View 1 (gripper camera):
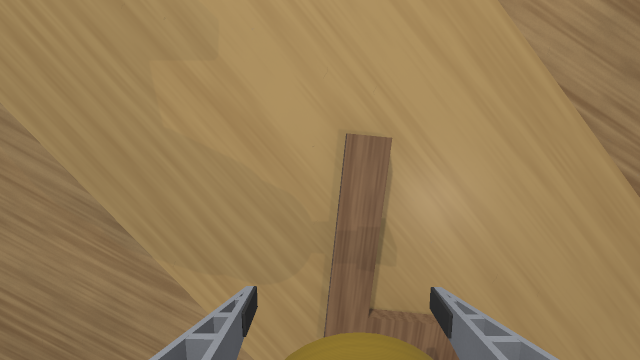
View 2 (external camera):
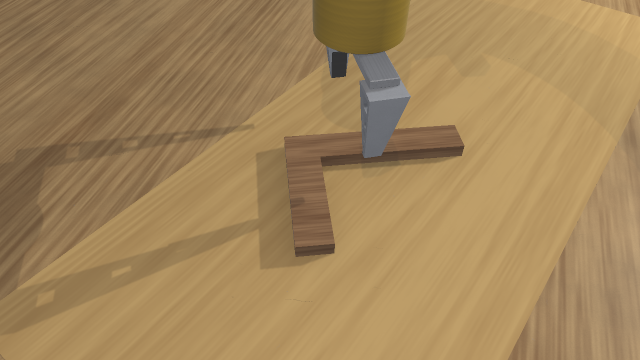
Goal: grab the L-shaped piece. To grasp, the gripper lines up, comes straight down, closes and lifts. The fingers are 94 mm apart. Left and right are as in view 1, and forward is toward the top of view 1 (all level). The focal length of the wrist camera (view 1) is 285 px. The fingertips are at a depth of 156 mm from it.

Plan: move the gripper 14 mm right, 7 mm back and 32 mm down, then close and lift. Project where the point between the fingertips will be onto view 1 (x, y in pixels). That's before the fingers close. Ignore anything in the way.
(360, 280)

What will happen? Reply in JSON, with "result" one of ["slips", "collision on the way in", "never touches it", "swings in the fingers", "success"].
{"result": "success"}

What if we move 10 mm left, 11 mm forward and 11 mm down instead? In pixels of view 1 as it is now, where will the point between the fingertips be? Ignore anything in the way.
(324, 268)

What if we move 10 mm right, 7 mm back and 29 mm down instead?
(355, 282)

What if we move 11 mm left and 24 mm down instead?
(323, 275)
